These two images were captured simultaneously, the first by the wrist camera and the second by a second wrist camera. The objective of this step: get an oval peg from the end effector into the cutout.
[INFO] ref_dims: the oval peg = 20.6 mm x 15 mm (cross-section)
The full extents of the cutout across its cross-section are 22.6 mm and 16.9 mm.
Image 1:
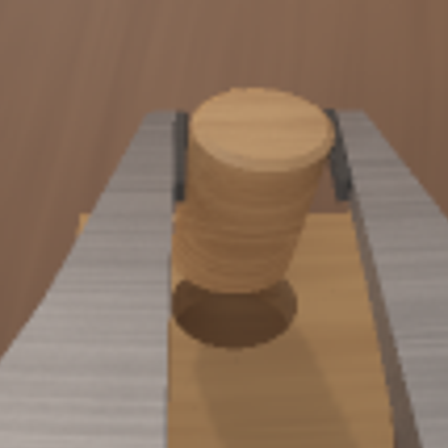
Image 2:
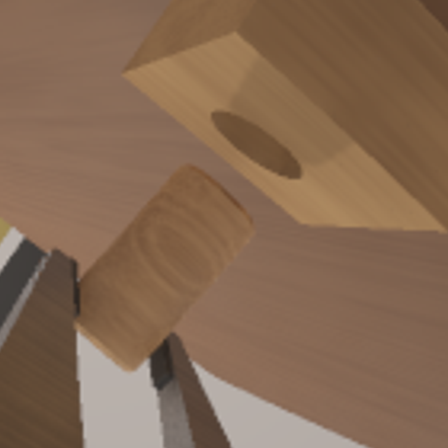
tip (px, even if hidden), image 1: (229, 258)
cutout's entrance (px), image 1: (234, 304)
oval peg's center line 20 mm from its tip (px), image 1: (246, 194)
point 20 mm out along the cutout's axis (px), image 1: (238, 261)
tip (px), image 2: (221, 195)
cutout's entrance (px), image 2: (257, 145)
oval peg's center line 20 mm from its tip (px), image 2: (154, 272)
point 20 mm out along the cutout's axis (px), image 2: (204, 231)
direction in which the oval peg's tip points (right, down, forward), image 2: [0.67, -0.73, 0.14]
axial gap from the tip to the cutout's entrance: 11.0 mm
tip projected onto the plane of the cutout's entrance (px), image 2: (249, 150)
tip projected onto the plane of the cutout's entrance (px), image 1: (227, 282)

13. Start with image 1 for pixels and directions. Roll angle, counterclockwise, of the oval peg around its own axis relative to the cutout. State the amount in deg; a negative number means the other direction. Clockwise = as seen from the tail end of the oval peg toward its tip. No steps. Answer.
0

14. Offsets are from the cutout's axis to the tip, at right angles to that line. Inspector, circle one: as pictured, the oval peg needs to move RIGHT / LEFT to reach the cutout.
Right

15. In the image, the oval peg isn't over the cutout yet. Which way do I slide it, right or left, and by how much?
Right, 1.5 mm

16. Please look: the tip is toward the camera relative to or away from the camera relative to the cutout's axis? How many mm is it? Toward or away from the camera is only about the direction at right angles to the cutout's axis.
away, 4.2 mm

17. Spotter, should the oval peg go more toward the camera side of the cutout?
Yes

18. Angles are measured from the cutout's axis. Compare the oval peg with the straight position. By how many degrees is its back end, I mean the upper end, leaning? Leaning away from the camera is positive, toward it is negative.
+8°

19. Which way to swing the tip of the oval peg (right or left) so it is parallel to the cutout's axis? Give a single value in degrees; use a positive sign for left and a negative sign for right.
-5

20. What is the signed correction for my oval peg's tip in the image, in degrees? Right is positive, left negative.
5°

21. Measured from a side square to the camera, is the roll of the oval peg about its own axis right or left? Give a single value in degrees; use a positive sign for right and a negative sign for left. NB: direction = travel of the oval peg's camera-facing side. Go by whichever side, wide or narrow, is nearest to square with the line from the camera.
14
